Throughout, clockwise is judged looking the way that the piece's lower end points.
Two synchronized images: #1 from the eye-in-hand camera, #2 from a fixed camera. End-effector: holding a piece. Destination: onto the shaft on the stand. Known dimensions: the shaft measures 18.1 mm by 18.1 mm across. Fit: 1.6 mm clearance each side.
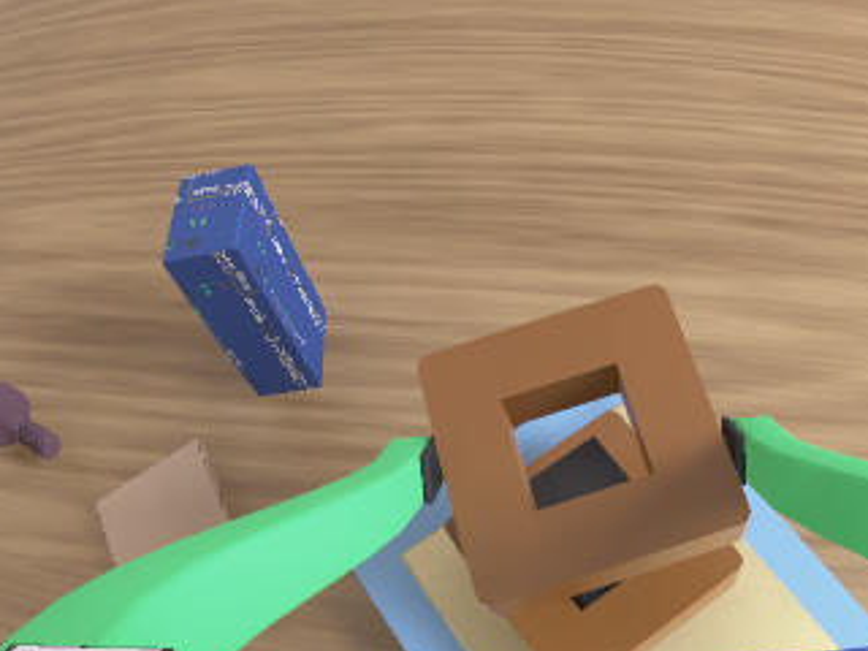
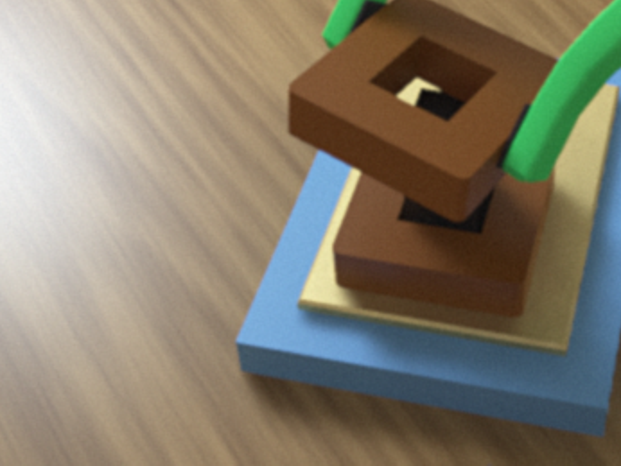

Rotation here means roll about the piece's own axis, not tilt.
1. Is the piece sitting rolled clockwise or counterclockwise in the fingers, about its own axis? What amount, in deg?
counterclockwise, 13.6°

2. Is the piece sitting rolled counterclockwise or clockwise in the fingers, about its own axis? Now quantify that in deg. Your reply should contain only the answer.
counterclockwise, 13.6°
